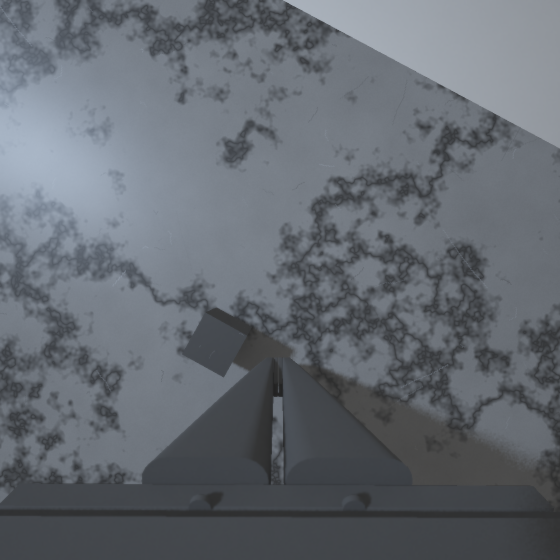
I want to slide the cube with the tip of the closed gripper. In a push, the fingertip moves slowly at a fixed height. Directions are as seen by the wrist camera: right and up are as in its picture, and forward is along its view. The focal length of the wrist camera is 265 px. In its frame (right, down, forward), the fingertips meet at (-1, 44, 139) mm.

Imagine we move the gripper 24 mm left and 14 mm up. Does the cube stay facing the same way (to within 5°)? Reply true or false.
false
